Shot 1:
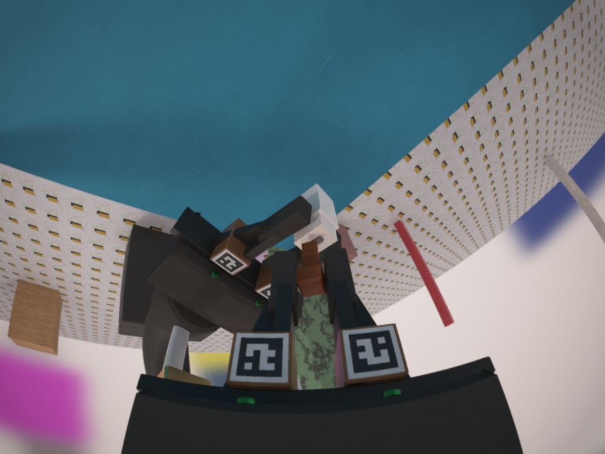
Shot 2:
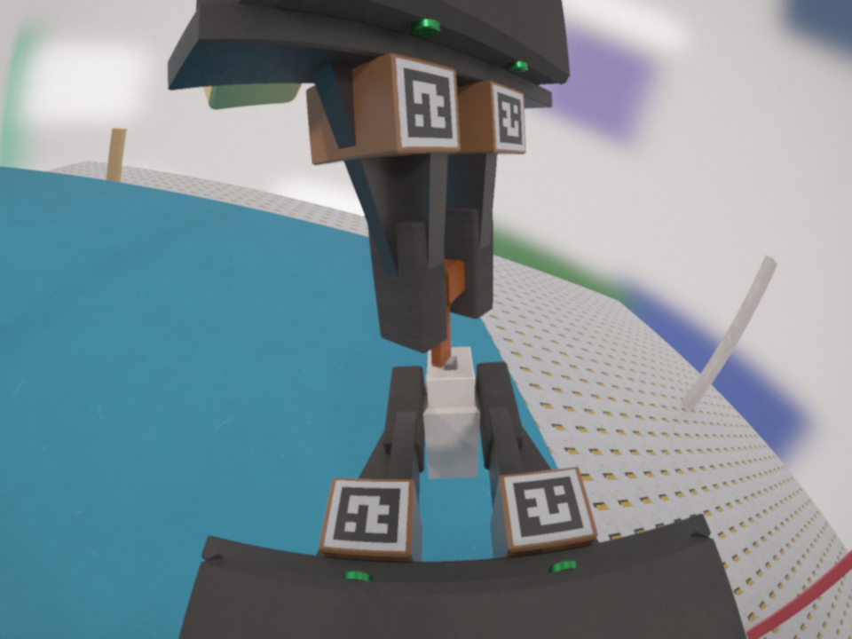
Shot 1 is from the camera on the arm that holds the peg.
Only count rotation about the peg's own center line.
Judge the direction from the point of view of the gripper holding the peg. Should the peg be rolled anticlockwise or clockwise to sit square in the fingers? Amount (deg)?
clockwise, 14°
